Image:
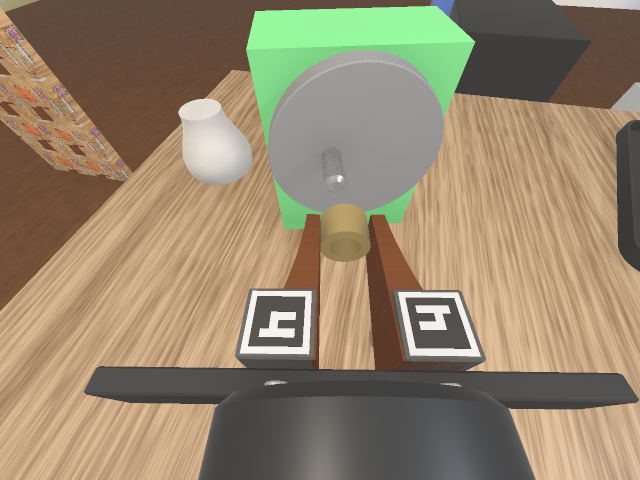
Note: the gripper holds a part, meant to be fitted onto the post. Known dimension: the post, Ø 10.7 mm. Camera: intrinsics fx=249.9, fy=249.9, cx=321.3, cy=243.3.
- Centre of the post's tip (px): (335,187)
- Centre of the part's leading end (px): (343,220)
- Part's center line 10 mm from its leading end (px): (344,239)
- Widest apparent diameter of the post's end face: 14 px
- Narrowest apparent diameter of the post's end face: 10 px
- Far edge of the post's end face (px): (336,192)
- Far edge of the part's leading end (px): (345,234)
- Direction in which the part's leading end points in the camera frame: [0.01, -0.79, 0.62]
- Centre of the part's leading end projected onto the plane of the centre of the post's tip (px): (337,182)
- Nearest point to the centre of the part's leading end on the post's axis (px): (341,224)

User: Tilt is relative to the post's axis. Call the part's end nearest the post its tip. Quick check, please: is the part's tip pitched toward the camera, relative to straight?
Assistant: No

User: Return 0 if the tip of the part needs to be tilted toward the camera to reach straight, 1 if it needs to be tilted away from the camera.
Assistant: 0

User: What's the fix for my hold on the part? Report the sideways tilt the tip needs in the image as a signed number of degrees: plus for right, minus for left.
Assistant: -4°

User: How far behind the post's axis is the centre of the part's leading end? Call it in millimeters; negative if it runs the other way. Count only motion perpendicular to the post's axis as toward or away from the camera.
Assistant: -2.3

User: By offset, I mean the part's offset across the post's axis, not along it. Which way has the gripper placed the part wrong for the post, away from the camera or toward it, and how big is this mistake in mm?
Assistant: Toward the camera, 2.3 mm.
